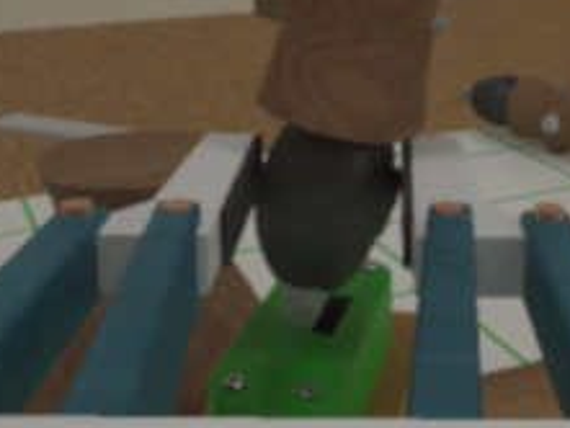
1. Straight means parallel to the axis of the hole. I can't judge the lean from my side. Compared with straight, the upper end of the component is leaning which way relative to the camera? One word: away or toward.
toward
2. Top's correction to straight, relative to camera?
3° away from the camera.
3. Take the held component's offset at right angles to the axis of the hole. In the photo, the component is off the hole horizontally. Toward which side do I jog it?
The right side
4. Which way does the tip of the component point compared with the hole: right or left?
Left
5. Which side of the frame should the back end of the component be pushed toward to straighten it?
Left
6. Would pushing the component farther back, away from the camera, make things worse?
No
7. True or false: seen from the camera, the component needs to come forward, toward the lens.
False
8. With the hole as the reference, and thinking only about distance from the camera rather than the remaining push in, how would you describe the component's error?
Closer to the camera than the target
